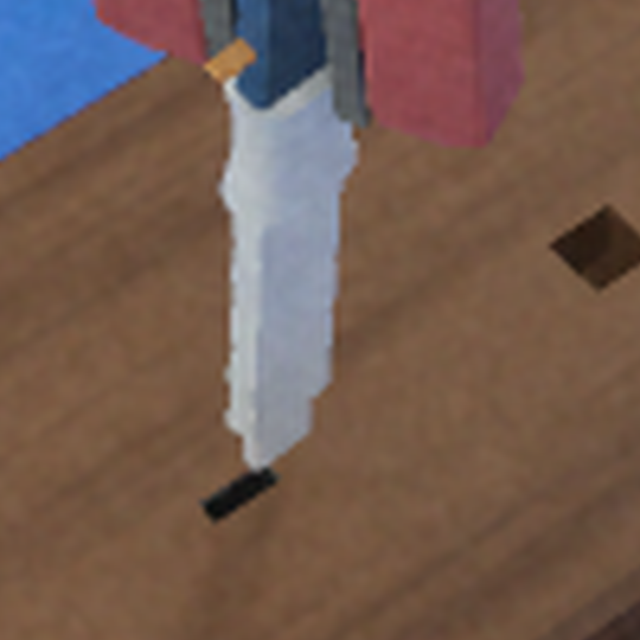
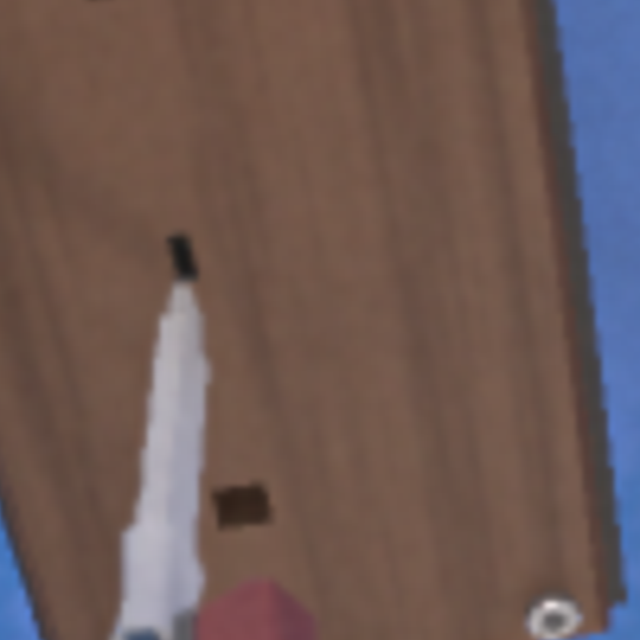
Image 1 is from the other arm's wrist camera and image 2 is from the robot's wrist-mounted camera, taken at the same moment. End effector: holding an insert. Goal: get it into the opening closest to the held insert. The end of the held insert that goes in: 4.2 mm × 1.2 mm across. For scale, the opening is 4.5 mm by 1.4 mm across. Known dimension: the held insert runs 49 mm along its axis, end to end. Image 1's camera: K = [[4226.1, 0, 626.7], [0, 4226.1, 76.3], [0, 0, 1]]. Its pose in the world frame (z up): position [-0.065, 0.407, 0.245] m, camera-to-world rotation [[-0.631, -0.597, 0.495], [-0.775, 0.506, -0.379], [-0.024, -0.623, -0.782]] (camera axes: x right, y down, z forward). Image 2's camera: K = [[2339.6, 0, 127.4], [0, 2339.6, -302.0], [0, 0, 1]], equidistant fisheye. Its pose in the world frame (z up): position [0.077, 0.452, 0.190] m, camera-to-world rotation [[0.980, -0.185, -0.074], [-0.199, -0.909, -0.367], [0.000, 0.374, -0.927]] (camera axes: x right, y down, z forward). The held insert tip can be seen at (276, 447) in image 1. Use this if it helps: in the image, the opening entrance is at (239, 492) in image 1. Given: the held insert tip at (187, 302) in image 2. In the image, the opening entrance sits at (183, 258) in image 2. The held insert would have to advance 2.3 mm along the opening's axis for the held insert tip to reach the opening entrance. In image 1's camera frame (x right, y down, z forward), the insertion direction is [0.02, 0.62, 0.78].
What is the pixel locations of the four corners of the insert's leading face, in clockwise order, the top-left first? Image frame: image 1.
(242, 461), (295, 419), (309, 432), (257, 474)
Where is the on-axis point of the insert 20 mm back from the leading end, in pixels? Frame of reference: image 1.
(285, 257)
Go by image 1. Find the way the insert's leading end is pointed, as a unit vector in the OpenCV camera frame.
[-0.09, 0.60, 0.80]
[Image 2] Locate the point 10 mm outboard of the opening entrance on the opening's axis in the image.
(185, 332)
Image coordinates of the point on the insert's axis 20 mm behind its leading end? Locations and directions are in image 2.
(171, 478)
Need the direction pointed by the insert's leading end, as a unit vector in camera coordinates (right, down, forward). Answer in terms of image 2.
[0.08, -0.45, 0.89]
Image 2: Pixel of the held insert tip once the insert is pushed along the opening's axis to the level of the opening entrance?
(187, 285)
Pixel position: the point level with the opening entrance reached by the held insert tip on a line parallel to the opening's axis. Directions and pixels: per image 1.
(279, 468)
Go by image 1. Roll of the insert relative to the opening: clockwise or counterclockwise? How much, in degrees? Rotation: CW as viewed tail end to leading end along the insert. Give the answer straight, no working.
7.1° counterclockwise
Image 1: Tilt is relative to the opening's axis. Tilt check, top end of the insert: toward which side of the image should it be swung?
Left
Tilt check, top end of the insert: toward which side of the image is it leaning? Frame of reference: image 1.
Right
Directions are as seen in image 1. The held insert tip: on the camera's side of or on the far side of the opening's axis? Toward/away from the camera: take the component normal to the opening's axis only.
Far side
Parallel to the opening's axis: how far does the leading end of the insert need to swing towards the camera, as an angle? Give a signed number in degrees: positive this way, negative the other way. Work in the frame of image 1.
+3.0
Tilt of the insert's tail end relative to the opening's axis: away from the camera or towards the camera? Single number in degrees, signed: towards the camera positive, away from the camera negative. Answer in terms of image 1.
+3.0
